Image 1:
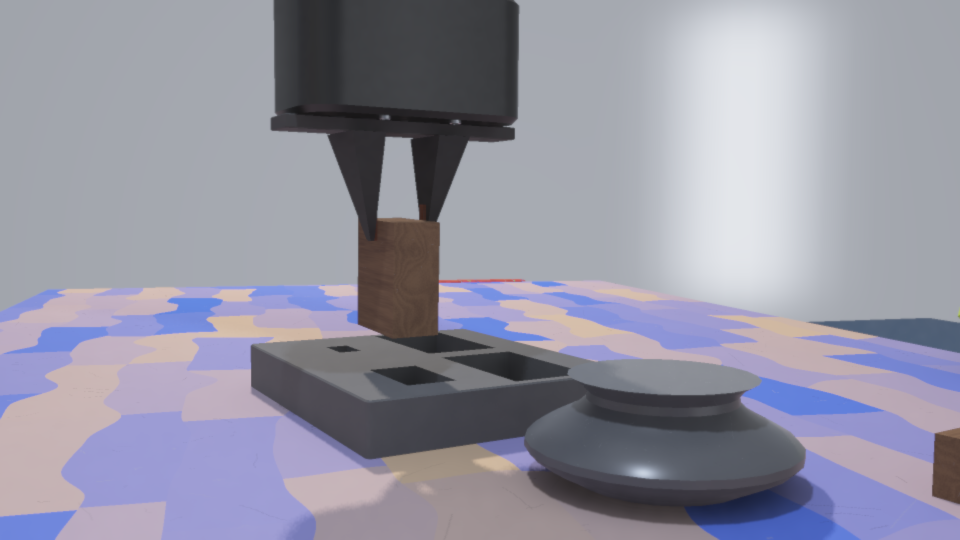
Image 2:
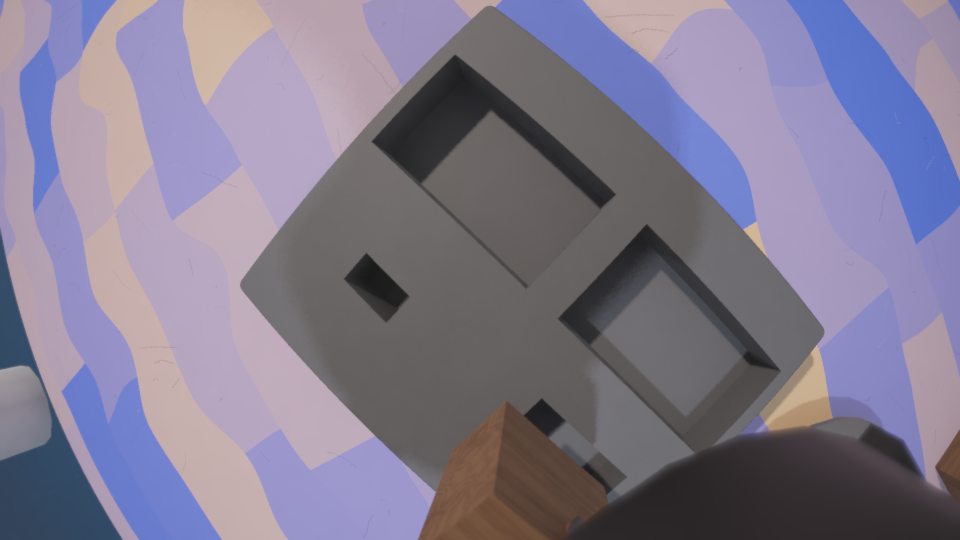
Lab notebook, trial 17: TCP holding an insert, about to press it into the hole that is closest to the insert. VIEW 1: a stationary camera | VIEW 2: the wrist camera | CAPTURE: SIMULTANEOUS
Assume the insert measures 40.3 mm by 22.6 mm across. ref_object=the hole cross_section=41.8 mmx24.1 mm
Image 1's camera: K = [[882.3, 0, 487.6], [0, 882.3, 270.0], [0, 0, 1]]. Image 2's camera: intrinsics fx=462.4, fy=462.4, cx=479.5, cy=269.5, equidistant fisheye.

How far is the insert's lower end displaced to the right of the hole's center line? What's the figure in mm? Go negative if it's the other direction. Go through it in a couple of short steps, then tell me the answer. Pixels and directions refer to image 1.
Leading end at [396, 329], hole at [411, 375]
Gap along the axis ≈ 19.7 mm
Pushed straight in, it lands at [396, 371]
Its miss has a component of 15.2 px to the left
Scale that way ≈ 2.17 px/mm
Offset = 15.2 / 2.17 = 7.0 mm
=> -7.0

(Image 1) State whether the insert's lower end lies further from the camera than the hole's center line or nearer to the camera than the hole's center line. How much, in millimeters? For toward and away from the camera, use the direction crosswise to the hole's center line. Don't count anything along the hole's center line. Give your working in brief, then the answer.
Image 1: leading end at [396, 329], hole at [411, 375]
Image 2: leading end at [528, 470], hole at [559, 463]
Let g be the gap along the axis, d the offset away from image 1's camera, and s the offset to the right in image 1
s ≈ -7.0 mm
In image 1 it looks 21.1 mm out along the axis: 0.98 g + 0.19 d = 21.1
In image 2 it looks 1.3 mm out along the axis: 0.43 g - 0.88 d - 0.21 s = 1.3
Solving: g = 19.6 mm, d = 9.8 mm
=> further, 9.8 mm

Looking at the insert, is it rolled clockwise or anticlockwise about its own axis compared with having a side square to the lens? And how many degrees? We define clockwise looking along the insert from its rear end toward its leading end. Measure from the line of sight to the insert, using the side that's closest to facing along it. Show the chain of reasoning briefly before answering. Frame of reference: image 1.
Across its leading end, its midline runs from [374, 331] to [418, 327]
Square to the camera, that would run from [372, 329] to [420, 329]
So it's rolled about 25° anticlockwise
=> anticlockwise, 25°

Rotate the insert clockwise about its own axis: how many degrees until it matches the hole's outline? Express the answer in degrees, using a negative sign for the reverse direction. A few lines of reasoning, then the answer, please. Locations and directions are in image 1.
Across its leading end, its midline runs from [374, 331] to [418, 327]
Matched to the hole, that would run from [374, 331] to [418, 327]
So it's rolled about 0°
=> 0

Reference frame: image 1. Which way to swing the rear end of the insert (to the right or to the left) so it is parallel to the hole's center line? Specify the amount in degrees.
left, 1°

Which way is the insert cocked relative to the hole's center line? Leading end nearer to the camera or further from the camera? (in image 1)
further

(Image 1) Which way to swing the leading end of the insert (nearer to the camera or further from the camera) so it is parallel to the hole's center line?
nearer
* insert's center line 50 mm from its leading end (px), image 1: [398, 222]
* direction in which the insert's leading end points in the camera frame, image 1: [-0.02, 0.99, 0.11]
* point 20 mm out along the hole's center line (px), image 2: [562, 491]
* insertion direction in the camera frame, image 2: [0.12, -0.02, 0.99]
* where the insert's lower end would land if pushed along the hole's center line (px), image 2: [530, 445]
